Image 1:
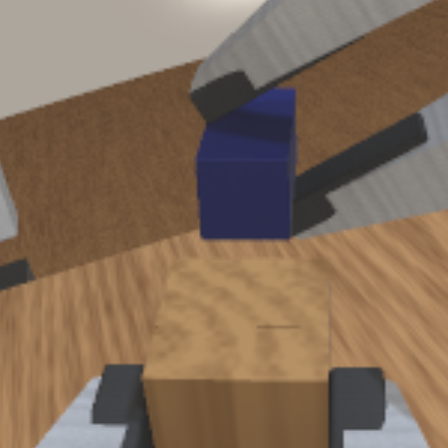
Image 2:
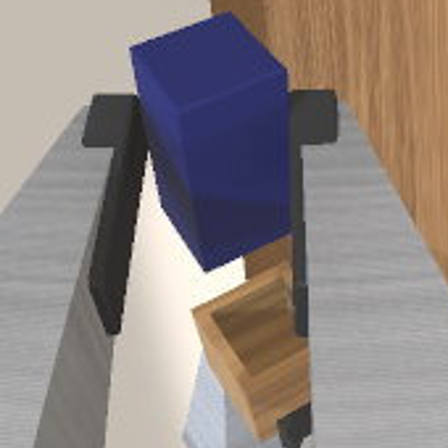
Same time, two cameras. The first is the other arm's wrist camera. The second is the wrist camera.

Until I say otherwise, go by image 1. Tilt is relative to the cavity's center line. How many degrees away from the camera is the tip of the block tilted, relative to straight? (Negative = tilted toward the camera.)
-3°
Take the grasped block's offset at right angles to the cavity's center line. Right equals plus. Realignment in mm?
4 mm
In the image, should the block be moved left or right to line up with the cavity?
Right
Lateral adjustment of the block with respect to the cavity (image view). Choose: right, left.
Right
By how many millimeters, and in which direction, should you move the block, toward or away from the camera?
2 mm away from the camera
